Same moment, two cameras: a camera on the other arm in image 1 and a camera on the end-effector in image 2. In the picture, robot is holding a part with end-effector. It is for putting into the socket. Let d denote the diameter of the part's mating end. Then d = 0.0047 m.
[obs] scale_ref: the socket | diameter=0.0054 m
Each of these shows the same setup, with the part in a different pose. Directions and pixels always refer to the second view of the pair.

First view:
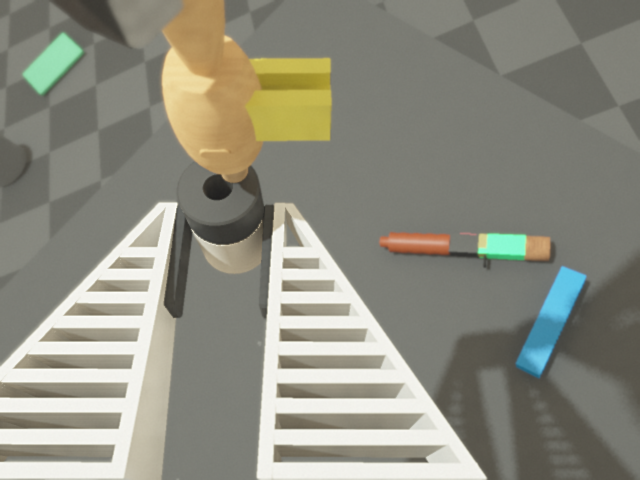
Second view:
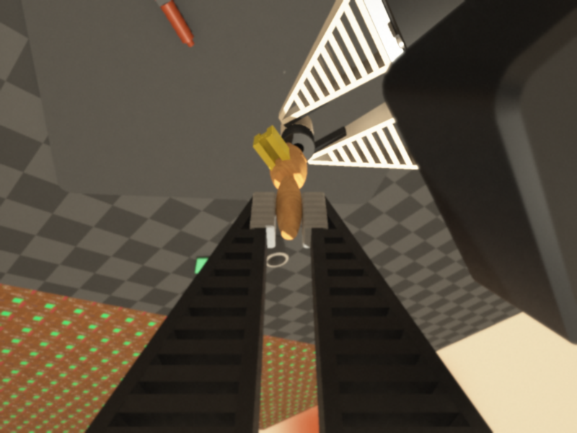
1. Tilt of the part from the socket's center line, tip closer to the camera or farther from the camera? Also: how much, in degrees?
0°
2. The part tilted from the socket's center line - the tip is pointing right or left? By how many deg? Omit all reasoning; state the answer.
0°
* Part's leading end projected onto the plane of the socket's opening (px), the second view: (288, 147)
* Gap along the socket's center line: 0.2 mm

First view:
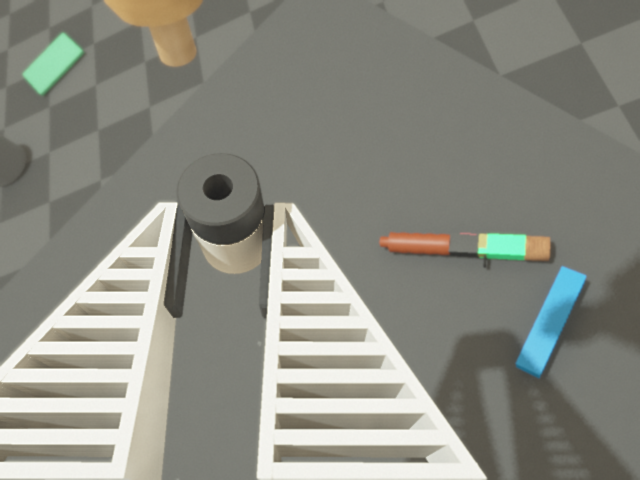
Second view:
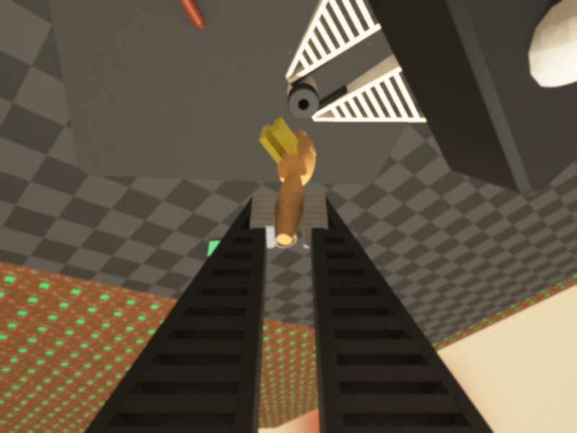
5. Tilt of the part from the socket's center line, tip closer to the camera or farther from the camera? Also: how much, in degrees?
8° closer
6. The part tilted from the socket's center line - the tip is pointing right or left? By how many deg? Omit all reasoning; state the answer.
7° right
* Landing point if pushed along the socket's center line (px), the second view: (298, 108)
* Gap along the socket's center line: 29.4 mm

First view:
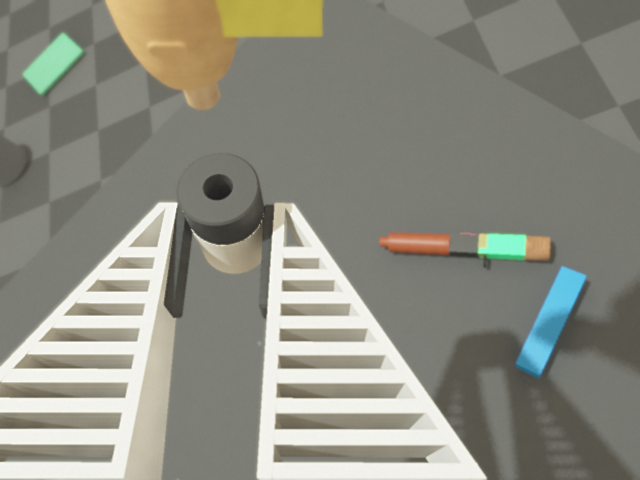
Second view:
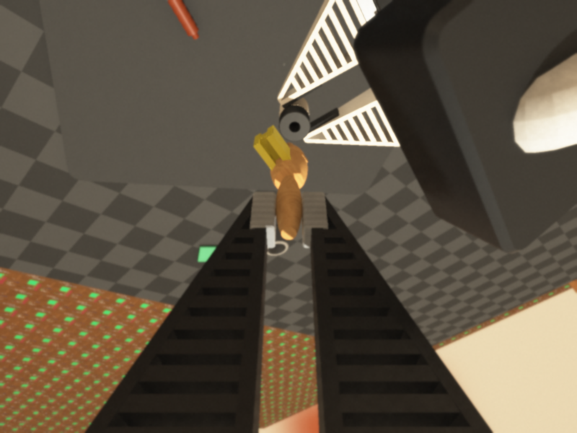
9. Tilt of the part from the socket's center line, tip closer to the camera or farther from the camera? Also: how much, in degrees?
0°
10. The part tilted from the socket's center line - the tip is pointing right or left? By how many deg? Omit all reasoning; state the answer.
0°
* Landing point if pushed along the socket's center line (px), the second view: (288, 127)
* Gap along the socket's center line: 21.6 mm

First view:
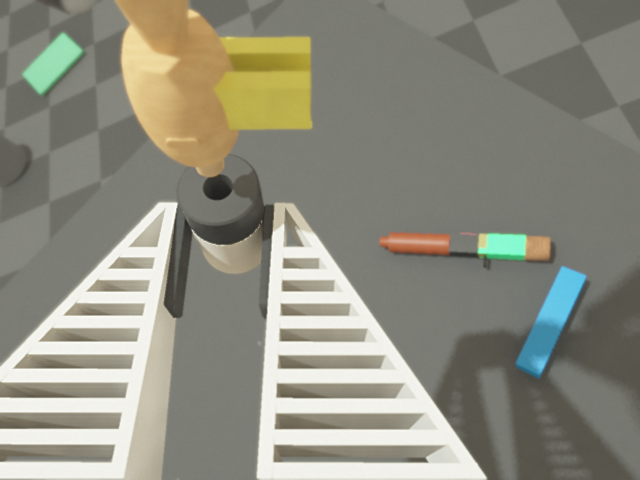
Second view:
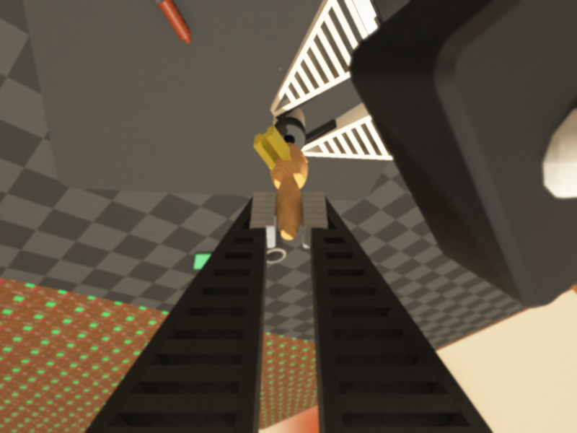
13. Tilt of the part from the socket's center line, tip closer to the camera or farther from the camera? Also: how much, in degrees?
0°
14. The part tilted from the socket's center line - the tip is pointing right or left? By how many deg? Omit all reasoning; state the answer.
0°
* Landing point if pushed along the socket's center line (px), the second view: (288, 140)
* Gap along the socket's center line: 7.2 mm

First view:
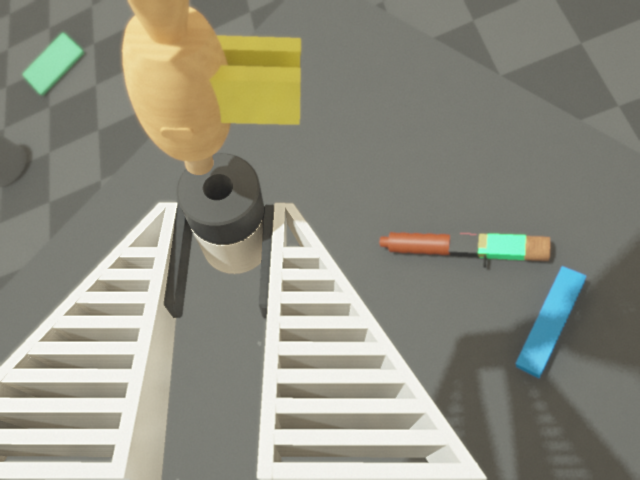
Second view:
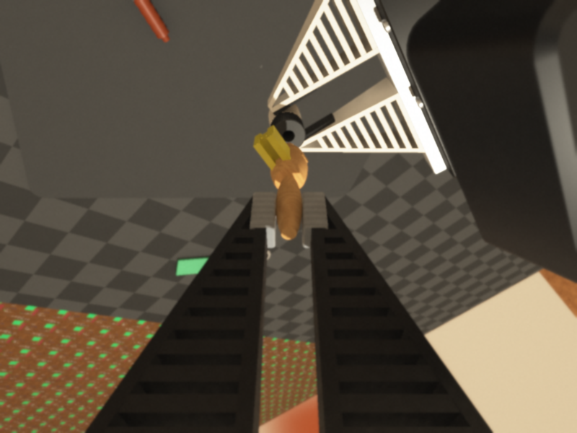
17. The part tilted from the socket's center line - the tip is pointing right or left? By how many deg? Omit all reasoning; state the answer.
5° right
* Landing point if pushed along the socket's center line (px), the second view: (287, 142)
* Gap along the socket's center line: 4.6 mm
